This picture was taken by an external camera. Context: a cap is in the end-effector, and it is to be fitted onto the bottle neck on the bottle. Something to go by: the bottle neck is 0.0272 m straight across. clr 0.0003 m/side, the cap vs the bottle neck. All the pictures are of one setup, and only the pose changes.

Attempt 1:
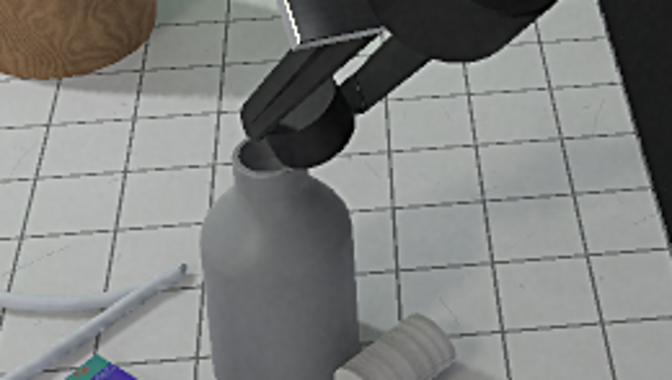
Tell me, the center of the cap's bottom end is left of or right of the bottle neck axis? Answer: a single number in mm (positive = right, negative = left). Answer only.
16.8
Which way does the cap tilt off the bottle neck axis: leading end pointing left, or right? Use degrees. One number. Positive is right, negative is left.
19.7
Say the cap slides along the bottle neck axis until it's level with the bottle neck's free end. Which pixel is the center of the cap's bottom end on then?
(317, 157)

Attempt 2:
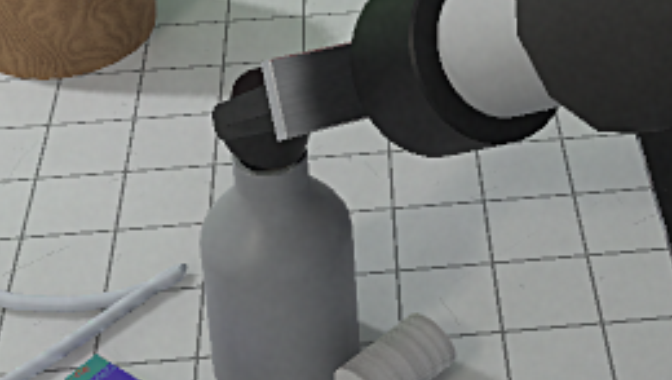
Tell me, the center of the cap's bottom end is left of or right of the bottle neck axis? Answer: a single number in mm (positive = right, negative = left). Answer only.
-1.3
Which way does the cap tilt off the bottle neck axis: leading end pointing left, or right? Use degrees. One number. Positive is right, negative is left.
-15.2
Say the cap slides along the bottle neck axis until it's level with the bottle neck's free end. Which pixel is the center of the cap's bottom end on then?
(265, 148)

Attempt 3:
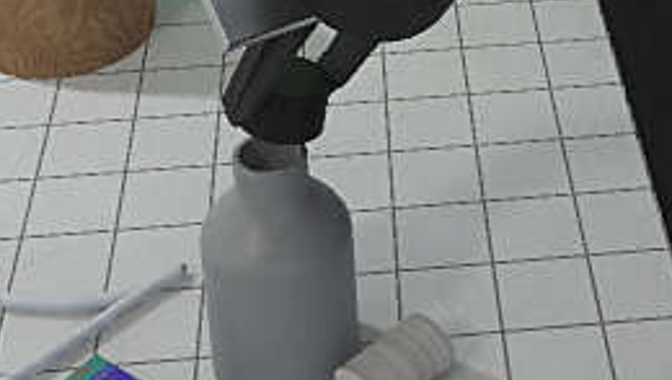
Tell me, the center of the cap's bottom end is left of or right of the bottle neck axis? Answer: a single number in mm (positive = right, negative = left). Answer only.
4.9
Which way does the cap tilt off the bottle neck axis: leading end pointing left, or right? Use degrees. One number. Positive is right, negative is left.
-12.2
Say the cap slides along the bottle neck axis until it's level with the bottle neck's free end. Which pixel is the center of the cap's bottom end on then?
(282, 147)

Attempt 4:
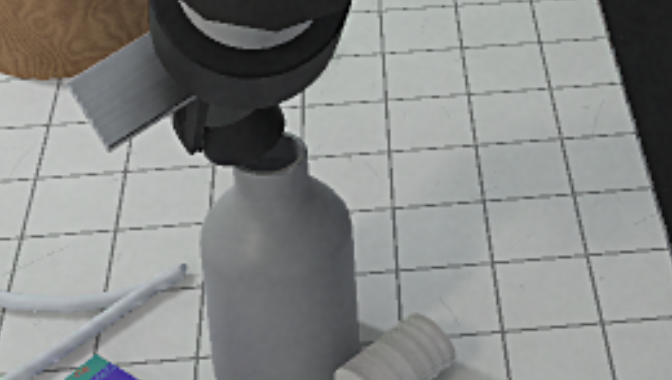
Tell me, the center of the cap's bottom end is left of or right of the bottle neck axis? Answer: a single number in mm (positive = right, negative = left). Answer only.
-8.5
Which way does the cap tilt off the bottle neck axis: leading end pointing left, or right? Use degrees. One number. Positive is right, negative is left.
13.8
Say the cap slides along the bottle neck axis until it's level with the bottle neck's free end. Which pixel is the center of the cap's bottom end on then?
(245, 156)

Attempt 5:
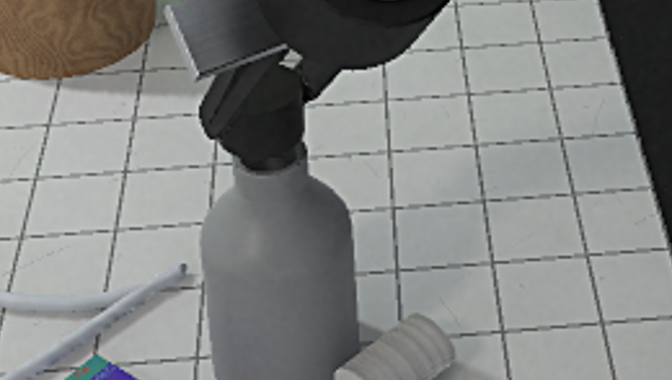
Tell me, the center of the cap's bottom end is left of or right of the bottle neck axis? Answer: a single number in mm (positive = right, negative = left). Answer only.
-2.1
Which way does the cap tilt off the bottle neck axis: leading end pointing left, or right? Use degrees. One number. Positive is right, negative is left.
0.0
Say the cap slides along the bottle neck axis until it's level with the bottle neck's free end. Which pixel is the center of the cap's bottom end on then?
(263, 151)
